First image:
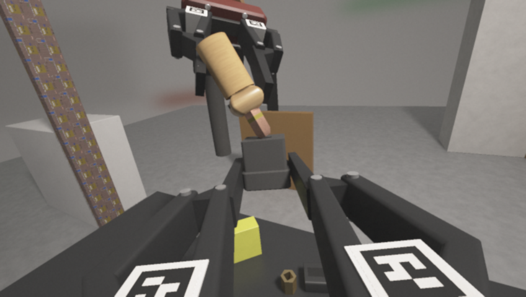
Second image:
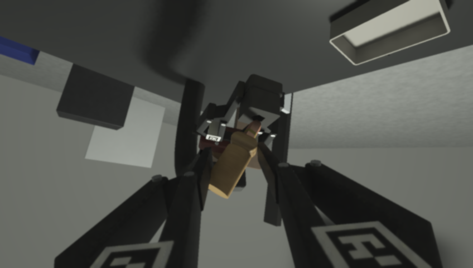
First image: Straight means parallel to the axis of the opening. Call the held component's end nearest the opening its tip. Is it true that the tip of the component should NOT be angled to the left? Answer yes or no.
no
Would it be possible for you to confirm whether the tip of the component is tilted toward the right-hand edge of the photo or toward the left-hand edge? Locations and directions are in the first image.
It is tilted toward the right-hand edge.
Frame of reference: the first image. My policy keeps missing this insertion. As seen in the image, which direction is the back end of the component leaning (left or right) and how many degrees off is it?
Left, 25 degrees
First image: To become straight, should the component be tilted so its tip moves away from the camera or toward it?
It should be tilted so its tip moves away from the camera.
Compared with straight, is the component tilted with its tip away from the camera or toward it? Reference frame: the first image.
It's tilted with its tip toward the camera.
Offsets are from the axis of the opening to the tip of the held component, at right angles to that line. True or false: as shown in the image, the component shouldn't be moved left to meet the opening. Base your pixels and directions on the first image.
False
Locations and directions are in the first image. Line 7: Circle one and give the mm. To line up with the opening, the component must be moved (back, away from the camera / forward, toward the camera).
Back, away from the camera, 4.0 mm
